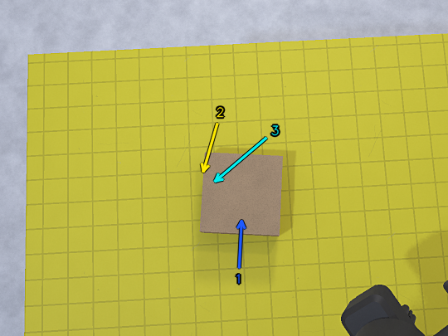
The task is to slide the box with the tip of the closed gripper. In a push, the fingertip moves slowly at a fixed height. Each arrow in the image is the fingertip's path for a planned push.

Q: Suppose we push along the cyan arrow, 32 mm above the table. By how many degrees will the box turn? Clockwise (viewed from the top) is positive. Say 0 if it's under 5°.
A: -32
